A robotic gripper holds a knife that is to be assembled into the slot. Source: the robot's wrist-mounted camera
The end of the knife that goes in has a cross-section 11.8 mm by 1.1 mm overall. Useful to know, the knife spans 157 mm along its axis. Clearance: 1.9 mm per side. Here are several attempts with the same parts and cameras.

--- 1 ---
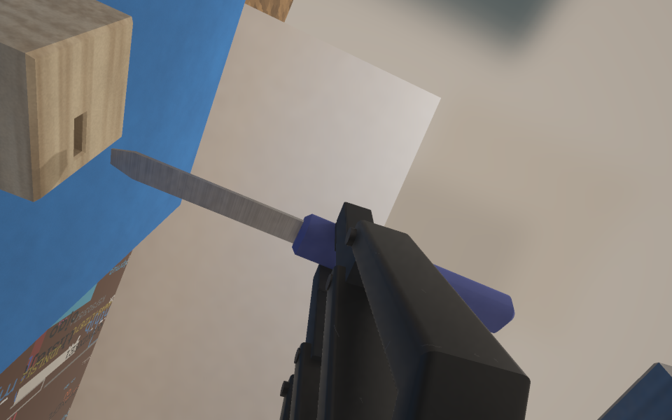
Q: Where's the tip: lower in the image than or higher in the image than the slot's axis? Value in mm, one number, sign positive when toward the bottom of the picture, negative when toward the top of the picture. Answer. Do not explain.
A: 2.1

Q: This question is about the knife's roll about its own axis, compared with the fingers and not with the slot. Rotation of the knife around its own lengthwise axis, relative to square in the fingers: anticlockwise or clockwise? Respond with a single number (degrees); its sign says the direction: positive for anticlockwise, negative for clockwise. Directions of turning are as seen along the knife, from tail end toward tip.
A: 12

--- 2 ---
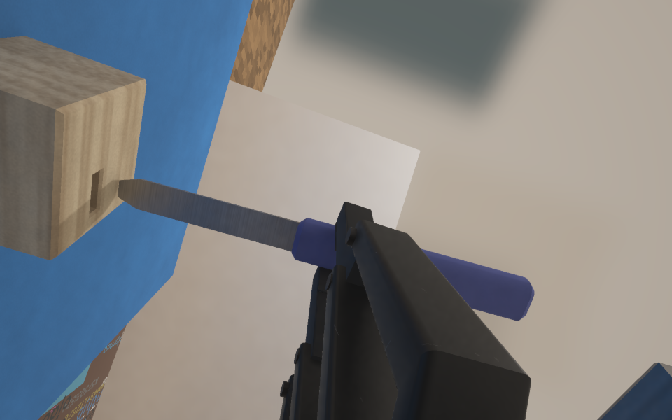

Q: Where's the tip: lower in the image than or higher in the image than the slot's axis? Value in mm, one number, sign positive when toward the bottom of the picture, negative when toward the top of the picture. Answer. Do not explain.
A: -4.1

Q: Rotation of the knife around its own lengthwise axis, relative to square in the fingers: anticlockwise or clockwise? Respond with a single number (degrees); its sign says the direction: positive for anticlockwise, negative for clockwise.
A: -11

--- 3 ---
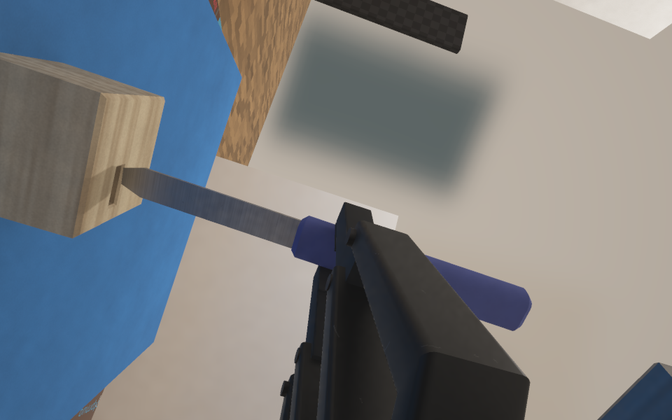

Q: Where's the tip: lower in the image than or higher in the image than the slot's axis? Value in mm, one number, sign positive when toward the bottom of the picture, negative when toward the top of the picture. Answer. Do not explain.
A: -4.5

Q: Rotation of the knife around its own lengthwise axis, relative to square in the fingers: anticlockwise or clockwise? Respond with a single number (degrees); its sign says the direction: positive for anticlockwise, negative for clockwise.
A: -7

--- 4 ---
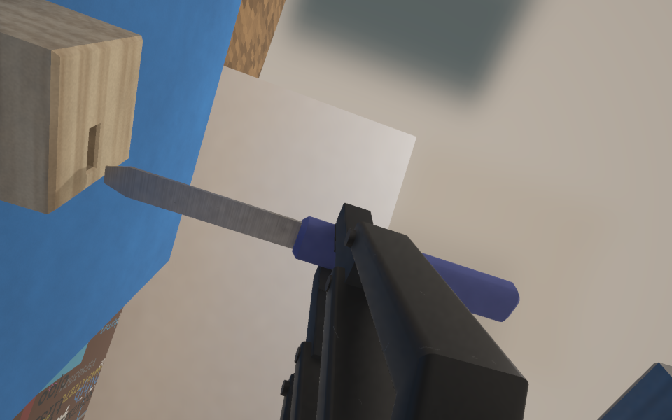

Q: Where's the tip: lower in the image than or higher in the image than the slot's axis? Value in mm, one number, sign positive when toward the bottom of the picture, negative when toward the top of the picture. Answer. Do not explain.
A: 6.8

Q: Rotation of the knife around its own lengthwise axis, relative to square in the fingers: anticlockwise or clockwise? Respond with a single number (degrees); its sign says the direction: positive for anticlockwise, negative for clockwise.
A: 0

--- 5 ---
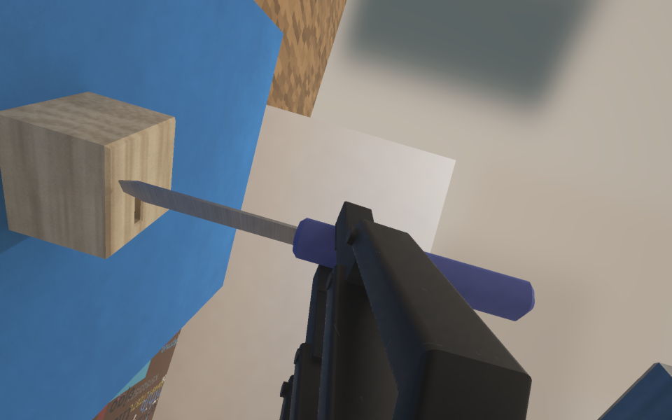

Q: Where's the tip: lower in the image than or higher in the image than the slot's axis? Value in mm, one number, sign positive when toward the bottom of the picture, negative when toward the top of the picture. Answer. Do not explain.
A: -6.3

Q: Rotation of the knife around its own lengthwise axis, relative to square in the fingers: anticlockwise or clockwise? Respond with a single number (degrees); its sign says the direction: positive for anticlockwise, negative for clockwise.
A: 28

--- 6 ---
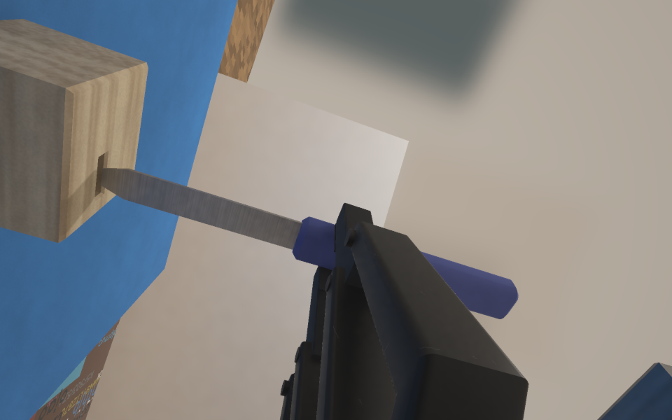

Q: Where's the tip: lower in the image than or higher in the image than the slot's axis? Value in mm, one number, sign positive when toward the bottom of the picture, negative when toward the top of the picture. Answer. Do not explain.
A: 0.0

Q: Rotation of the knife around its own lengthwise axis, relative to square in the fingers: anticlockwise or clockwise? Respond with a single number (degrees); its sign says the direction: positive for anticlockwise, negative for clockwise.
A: 0

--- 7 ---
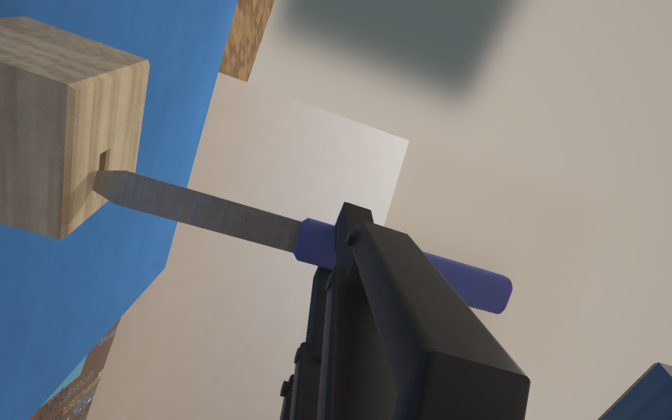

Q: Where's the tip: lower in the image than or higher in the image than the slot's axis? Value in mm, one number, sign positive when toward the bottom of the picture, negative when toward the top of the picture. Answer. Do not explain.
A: 2.8

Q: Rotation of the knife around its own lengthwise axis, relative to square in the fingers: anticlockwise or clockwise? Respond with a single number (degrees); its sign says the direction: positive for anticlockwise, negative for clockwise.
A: -21

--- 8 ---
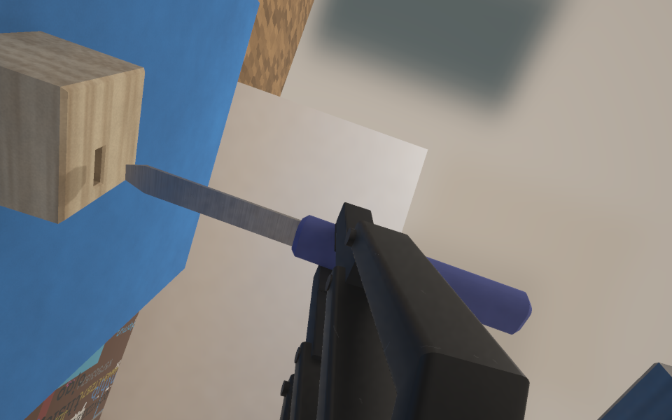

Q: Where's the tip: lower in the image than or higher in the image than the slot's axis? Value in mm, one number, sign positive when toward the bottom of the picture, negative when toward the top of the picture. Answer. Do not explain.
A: -1.5

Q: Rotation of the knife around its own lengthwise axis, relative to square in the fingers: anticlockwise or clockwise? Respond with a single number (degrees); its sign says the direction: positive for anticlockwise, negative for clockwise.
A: 3
